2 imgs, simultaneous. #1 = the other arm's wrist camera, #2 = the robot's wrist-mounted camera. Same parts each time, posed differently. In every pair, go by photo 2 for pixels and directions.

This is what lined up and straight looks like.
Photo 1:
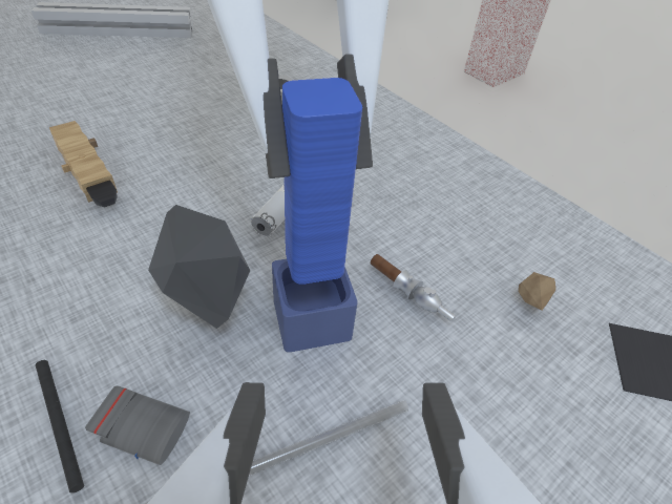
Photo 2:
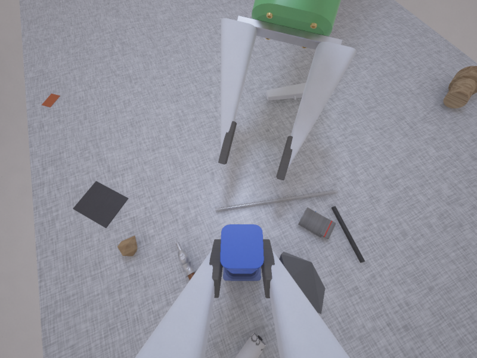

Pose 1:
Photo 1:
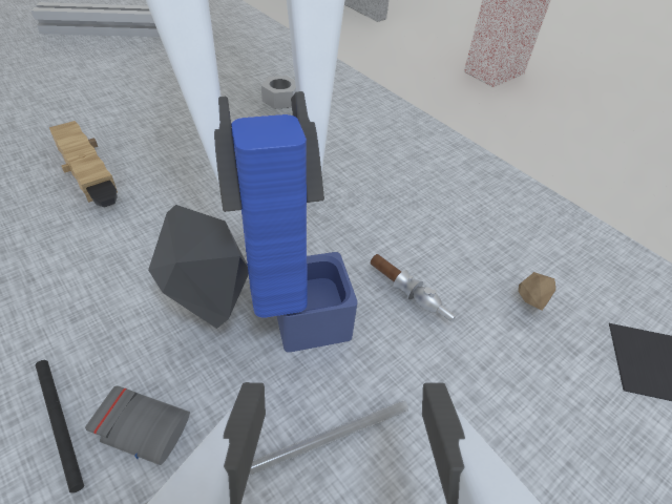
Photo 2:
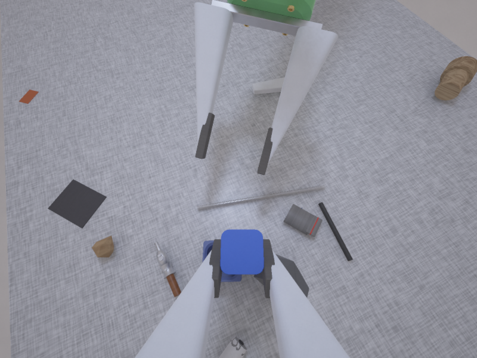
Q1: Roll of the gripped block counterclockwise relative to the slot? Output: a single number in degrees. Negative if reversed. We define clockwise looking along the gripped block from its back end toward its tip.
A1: -0.7
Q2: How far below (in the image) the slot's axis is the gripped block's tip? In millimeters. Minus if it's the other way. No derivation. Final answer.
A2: -6
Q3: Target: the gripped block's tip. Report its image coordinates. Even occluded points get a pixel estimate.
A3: [241, 252]
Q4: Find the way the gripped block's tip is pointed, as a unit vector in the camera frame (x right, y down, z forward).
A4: [0.01, 0.32, 0.95]

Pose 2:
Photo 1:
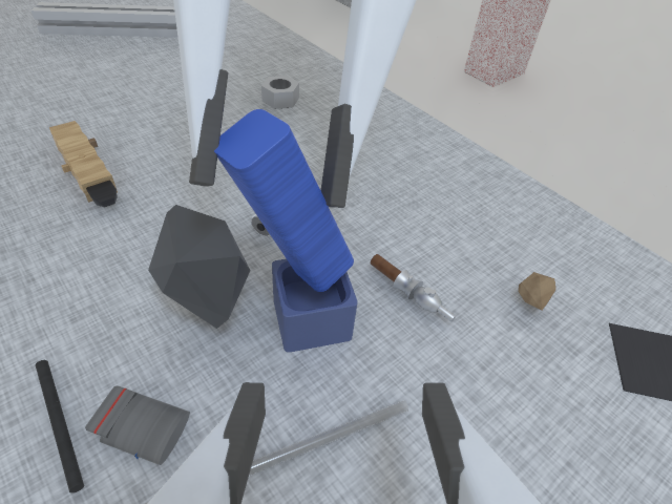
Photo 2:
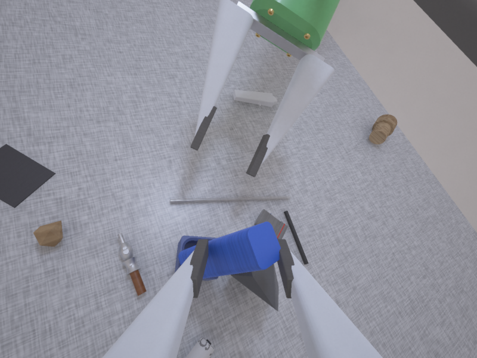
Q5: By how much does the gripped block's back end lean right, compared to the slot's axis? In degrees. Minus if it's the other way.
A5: +21.9
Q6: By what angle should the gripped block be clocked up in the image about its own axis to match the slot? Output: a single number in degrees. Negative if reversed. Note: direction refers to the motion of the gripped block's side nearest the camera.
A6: +25.7
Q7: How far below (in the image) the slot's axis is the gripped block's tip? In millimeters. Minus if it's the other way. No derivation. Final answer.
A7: +5
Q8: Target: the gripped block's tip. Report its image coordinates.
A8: [193, 261]
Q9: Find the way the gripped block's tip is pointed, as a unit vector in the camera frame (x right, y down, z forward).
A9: [-0.66, 0.37, 0.66]

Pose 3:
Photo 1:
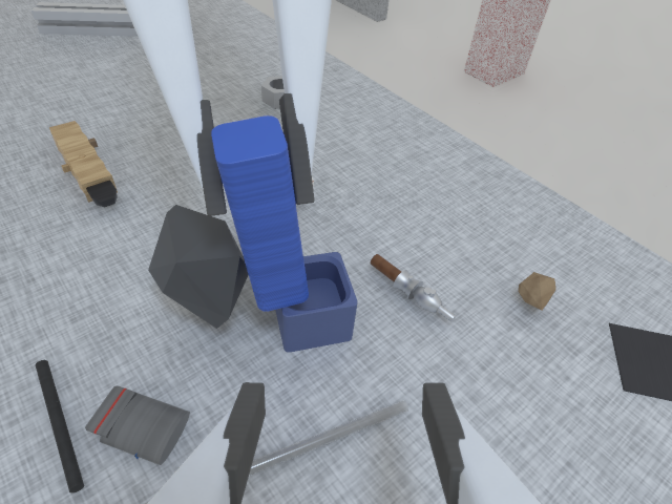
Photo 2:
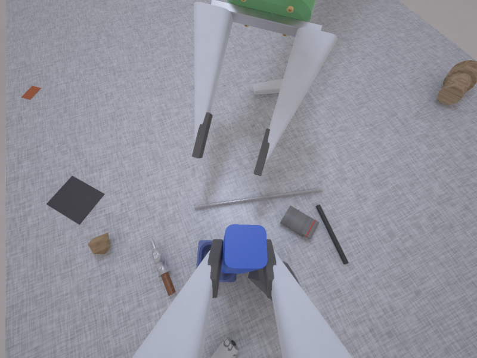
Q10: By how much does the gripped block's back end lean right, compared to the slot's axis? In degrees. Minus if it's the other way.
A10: +6.4
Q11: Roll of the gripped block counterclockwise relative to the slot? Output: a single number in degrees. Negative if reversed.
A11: +0.7
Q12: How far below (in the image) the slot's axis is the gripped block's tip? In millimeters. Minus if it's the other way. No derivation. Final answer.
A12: -1
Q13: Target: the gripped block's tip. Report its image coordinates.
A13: [234, 258]
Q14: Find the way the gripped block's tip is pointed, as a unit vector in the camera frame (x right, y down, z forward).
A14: [-0.10, 0.41, 0.91]

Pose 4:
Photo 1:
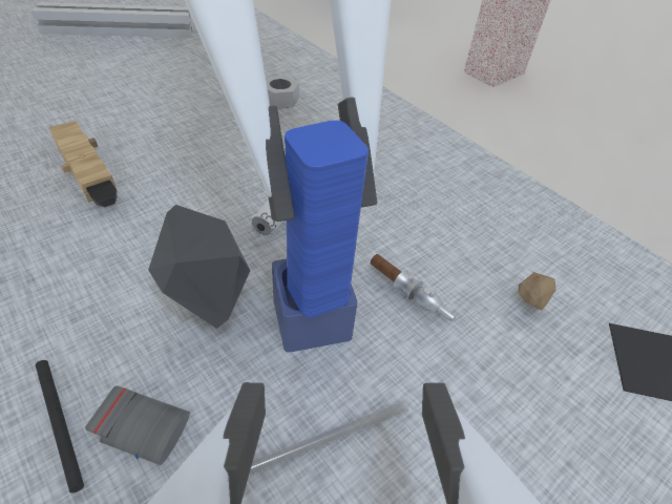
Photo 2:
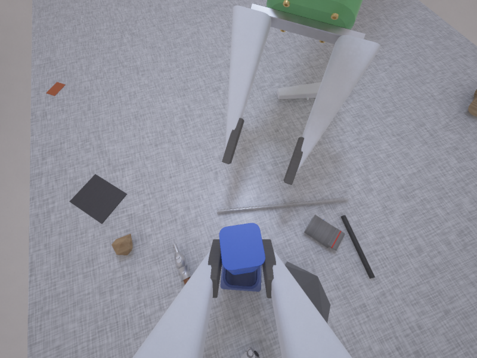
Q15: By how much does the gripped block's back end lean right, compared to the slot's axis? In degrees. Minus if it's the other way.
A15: 0.0
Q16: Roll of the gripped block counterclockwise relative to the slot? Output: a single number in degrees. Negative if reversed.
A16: +12.1
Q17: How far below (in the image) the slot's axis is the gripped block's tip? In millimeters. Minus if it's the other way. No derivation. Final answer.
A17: -7
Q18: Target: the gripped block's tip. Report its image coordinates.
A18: [241, 259]
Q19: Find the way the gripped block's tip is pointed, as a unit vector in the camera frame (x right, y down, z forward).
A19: [0.01, 0.42, 0.91]

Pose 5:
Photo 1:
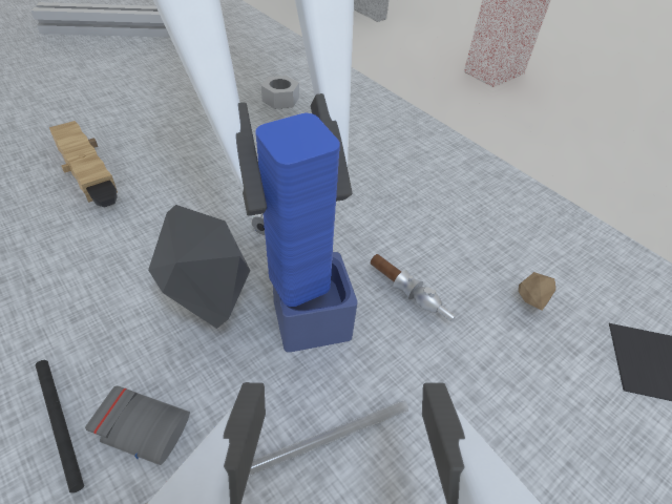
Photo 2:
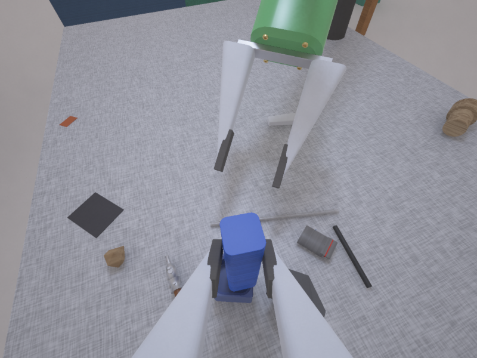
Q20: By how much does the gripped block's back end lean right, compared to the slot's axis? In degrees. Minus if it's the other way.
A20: +1.6
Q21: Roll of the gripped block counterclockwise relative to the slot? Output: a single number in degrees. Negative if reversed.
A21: +15.1
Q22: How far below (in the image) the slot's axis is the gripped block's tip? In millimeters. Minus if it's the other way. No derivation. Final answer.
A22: +1
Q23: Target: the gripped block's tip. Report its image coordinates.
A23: [240, 274]
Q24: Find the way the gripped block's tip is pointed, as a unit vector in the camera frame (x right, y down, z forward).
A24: [0.00, 0.63, 0.78]
